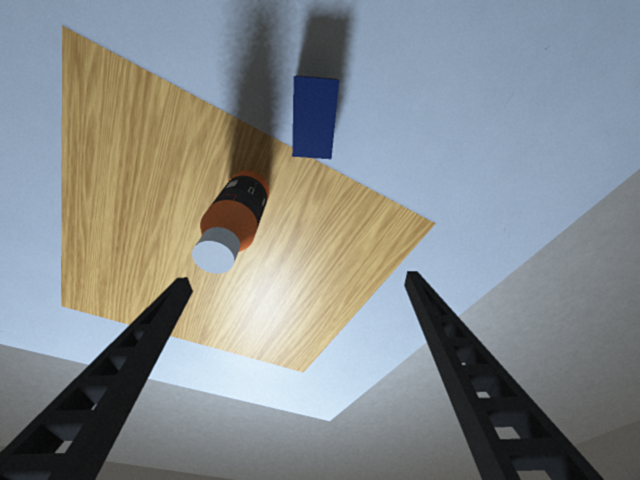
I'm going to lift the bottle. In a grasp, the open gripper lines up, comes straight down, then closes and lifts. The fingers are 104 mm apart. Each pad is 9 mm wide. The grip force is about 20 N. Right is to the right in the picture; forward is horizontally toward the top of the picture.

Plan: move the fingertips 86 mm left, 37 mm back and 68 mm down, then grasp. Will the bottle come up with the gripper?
No

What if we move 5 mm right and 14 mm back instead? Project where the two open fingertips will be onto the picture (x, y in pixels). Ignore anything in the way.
[208, 304] and [411, 298]

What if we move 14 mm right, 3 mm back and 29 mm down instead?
[235, 253] and [413, 248]

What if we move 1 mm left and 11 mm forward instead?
[181, 267] and [407, 261]

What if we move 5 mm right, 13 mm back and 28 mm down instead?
[223, 267] and [396, 262]

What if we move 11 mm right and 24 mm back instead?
[222, 317] and [416, 312]

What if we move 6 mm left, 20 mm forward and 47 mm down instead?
[202, 204] and [378, 199]

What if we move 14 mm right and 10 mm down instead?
[225, 270] and [427, 265]

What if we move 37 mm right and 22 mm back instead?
[271, 314] and [466, 308]
